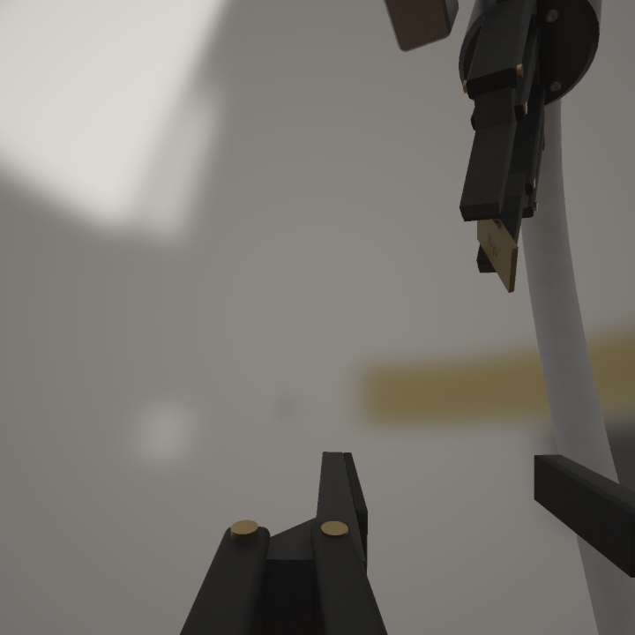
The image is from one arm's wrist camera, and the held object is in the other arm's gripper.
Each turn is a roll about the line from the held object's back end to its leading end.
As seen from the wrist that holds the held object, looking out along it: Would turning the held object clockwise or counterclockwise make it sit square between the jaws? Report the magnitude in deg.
clockwise, 10°
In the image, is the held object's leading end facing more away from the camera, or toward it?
toward
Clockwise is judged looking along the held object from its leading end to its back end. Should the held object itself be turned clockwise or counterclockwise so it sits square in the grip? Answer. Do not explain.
counterclockwise
